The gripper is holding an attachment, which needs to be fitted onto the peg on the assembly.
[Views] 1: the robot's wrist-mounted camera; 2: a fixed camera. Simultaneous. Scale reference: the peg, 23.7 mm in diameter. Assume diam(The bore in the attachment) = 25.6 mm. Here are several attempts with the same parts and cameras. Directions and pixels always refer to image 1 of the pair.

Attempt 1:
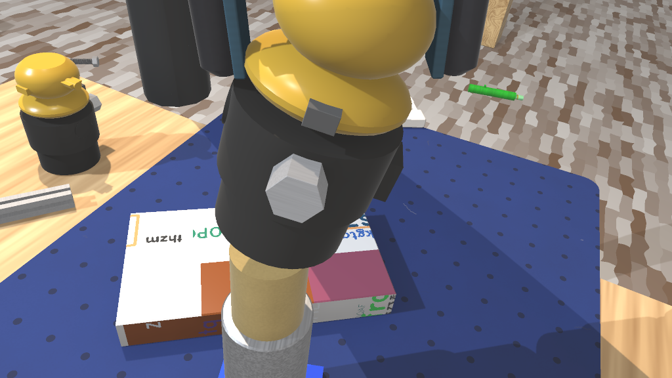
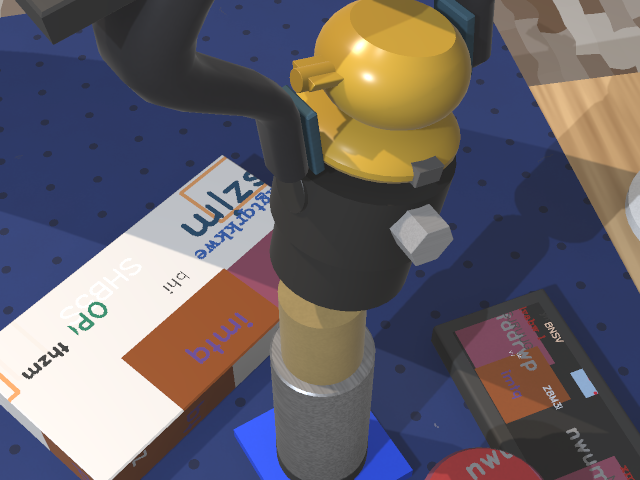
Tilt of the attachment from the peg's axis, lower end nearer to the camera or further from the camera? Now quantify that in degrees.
further, 1 deg

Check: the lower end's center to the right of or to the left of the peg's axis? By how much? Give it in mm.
right, 2.4 mm

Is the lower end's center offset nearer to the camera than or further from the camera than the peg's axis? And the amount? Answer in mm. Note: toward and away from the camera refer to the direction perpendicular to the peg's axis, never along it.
nearer, 3.2 mm

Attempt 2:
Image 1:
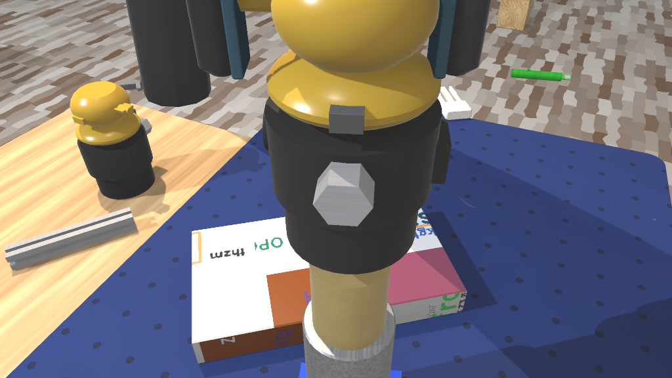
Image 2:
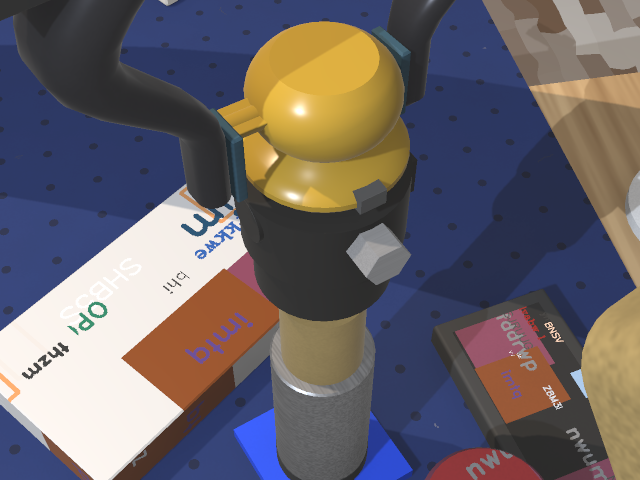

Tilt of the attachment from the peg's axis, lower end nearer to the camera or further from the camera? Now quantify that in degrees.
0 deg

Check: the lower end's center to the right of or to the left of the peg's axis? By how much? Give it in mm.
0.0 mm

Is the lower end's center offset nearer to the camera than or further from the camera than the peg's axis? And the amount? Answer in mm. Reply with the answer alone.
0.0 mm
